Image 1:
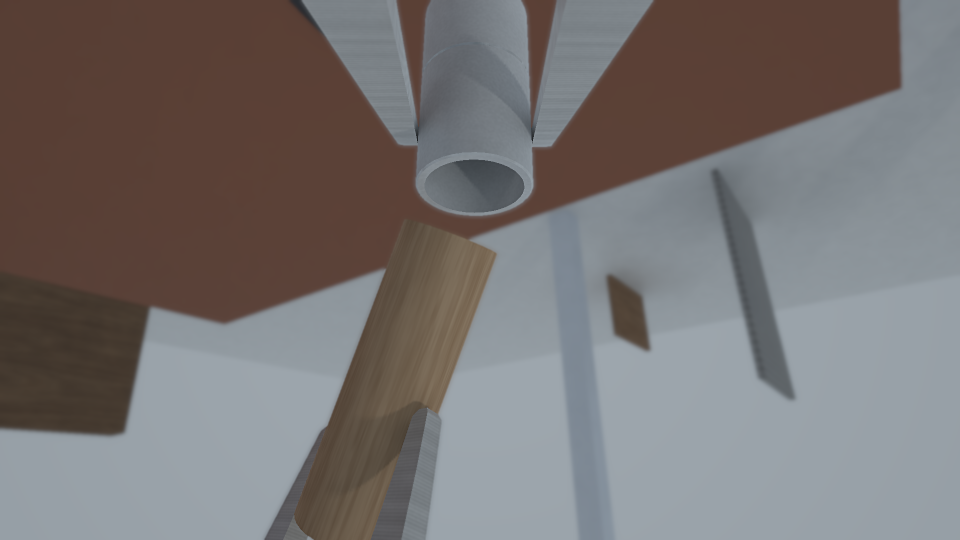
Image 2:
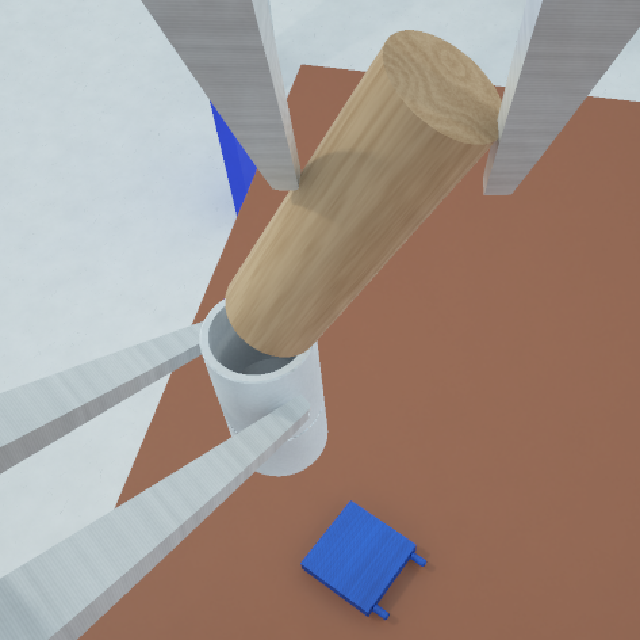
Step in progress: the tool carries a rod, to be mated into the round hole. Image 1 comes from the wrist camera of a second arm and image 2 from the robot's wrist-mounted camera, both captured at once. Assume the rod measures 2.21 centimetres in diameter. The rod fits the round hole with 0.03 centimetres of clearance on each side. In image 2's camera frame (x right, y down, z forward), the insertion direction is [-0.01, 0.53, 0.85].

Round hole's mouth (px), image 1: [474, 188]
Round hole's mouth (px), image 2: [257, 333]
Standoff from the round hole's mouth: 0.0112 m
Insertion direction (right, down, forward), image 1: [0.01, -0.92, 0.40]
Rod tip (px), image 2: [274, 311]
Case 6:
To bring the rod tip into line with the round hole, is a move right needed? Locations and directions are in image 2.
No
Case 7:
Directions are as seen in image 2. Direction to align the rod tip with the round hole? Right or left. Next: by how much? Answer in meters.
0.0046 m left
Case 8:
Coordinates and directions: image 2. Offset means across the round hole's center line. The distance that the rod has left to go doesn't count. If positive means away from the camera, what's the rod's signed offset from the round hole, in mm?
-3.4 mm
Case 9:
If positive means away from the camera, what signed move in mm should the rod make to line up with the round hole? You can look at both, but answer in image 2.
+3.4 mm
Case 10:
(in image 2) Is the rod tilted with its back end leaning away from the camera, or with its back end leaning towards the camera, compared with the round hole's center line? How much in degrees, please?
9° towards
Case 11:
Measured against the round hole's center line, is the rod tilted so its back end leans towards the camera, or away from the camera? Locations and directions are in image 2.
Towards
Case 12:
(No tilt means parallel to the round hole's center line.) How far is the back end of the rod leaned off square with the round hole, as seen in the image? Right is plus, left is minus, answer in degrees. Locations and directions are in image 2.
28°
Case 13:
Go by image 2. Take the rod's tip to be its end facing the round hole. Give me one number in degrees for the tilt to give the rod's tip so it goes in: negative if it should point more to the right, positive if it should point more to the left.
-28°
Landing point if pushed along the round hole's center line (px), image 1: [452, 193]
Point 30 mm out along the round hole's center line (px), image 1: [473, 313]
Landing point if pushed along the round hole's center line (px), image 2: [279, 340]
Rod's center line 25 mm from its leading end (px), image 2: [323, 246]
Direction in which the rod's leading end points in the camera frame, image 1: [0.35, -0.94, 0.03]
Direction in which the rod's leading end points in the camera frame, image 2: [-0.49, 0.45, 0.74]
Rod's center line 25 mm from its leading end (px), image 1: [412, 342]
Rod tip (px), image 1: [451, 236]
